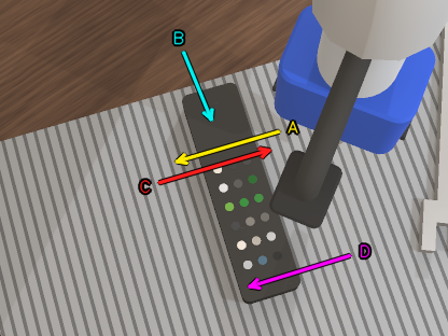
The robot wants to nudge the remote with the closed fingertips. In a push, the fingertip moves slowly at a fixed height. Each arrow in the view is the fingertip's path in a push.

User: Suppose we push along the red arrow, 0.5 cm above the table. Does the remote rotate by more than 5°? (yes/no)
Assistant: yes
